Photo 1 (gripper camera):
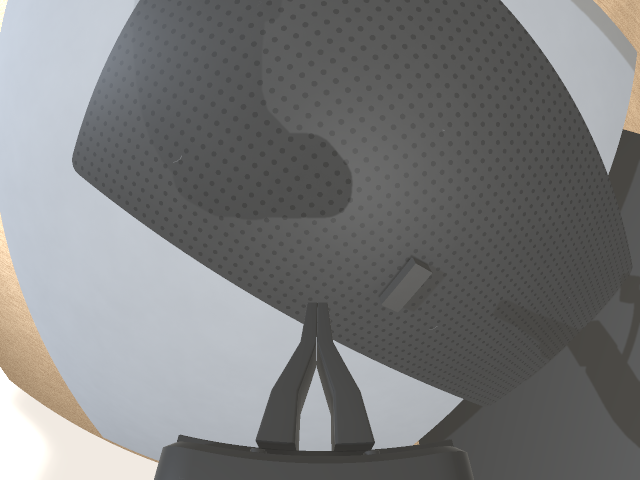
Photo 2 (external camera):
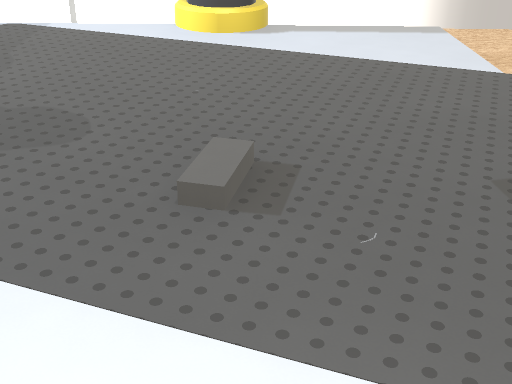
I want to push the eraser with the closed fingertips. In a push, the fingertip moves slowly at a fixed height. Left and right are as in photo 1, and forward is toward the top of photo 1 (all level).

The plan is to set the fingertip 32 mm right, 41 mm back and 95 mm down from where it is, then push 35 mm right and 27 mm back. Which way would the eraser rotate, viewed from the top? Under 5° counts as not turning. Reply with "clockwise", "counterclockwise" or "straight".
counterclockwise
